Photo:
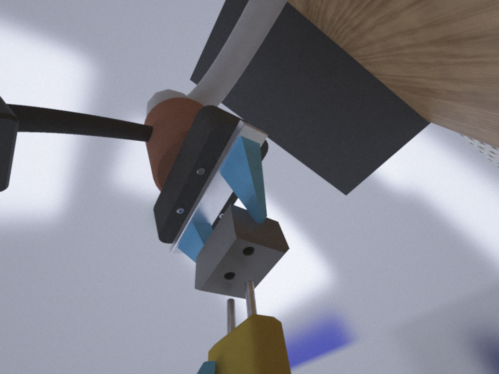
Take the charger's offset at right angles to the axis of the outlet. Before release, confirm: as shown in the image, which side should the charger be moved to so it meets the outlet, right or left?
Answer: Right

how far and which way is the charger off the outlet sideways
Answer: 1.7 mm left

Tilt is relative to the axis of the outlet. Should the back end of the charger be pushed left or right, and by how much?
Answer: Right, 4.3°

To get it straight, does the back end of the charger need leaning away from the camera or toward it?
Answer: Toward the camera

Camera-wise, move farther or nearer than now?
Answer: Nearer

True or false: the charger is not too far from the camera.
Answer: False

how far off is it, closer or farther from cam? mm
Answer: farther, 14.5 mm
